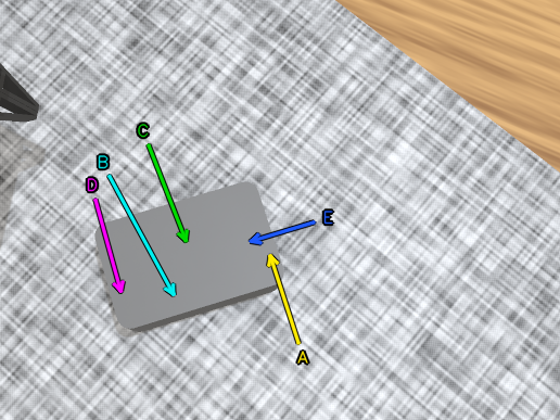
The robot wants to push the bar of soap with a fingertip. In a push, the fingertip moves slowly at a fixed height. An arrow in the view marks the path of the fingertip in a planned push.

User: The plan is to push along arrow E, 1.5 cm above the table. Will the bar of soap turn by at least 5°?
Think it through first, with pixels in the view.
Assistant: The push goes from (313, 222) to (251, 241).
In the view, it goes mostly left.
The center of mass is at (191, 258).
The push's line passes through the center of mass.
Pushing left, through the center of mass, slides it with almost no turn.
Answer: No
